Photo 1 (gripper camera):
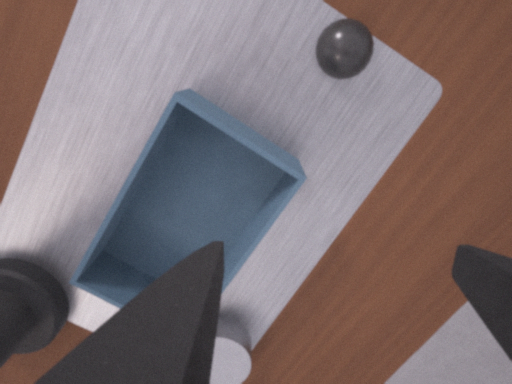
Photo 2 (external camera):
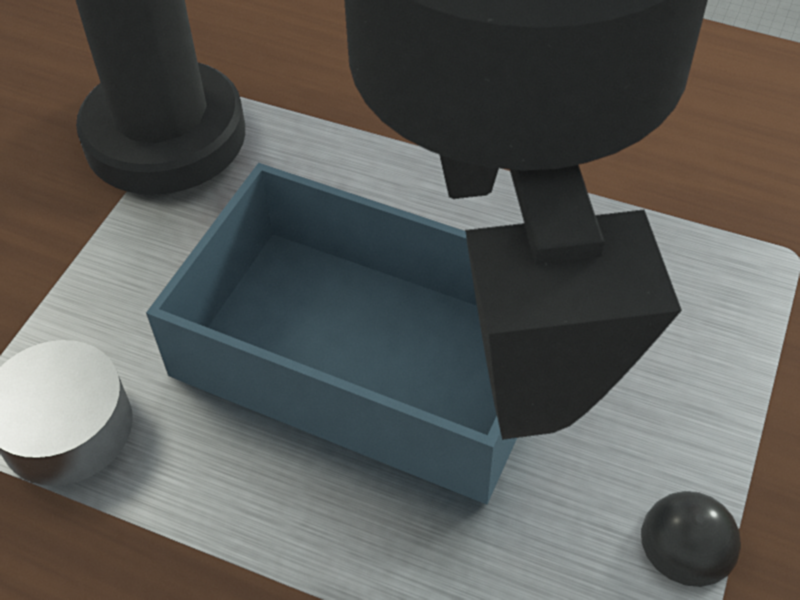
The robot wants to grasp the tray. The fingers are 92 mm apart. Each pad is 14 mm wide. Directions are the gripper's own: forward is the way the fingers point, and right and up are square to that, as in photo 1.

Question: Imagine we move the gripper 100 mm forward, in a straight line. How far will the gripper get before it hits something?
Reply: All the way

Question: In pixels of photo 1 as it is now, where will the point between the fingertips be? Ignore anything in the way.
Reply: (306, 181)

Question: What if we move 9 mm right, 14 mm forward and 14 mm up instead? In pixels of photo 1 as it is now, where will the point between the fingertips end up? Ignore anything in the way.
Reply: (354, 212)

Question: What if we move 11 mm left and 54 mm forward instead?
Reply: (296, 207)
